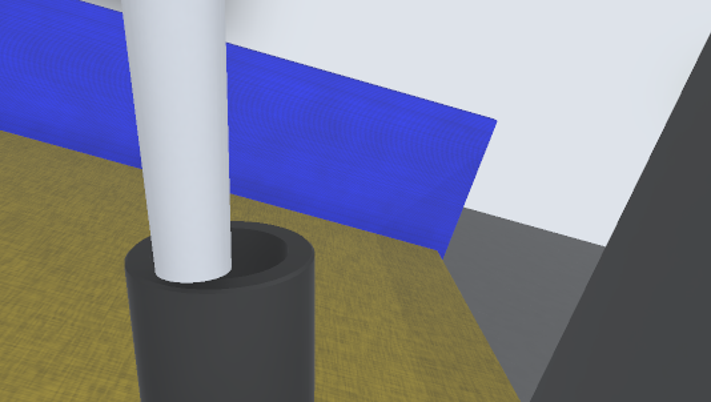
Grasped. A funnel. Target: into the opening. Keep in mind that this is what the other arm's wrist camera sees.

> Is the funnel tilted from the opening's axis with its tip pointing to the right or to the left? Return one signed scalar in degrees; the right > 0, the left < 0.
0

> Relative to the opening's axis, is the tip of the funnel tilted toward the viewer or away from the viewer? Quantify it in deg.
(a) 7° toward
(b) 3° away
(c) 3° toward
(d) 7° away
c

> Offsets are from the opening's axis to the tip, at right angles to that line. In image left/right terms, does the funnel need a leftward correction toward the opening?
No

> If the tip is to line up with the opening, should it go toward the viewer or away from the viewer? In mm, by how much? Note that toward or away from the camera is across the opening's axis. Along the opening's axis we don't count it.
Away, 11 mm

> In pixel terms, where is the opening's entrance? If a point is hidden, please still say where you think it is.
x=219, y=251

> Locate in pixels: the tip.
x=193, y=269

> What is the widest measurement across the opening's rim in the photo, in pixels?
139 px

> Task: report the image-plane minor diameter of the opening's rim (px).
50 px

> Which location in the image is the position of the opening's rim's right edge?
x=288, y=247

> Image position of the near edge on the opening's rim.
x=222, y=278

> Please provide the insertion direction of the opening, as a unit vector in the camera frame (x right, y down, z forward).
[0.04, 0.90, 0.44]

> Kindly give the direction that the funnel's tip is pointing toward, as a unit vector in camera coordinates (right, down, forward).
[0.04, 0.92, 0.40]

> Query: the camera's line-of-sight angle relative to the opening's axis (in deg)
69°

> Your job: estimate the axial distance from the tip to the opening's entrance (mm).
2 mm

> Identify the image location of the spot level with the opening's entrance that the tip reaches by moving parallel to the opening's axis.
x=194, y=286
